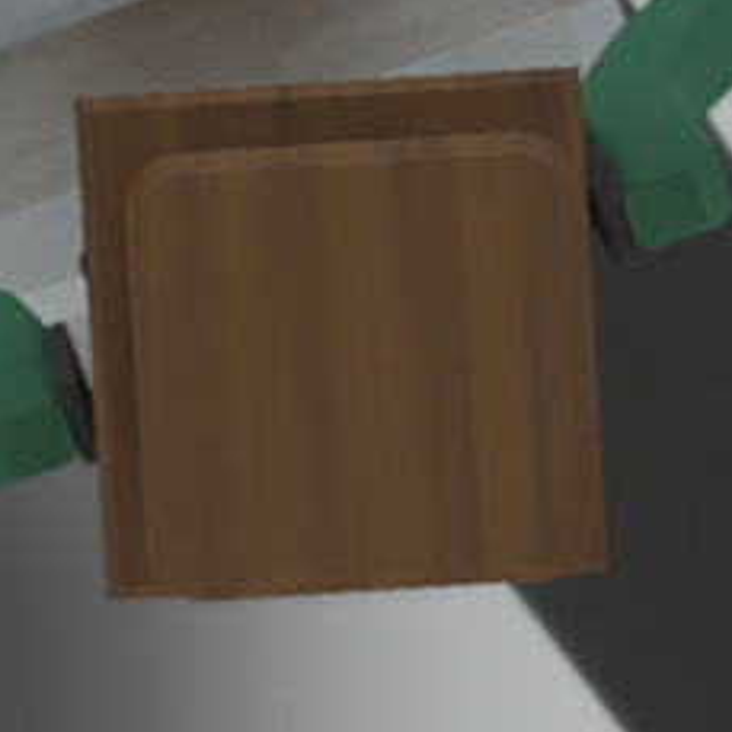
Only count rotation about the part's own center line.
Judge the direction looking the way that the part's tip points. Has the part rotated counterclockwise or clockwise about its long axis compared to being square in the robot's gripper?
Counterclockwise

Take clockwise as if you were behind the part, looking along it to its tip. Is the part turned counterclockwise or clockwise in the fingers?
Counterclockwise
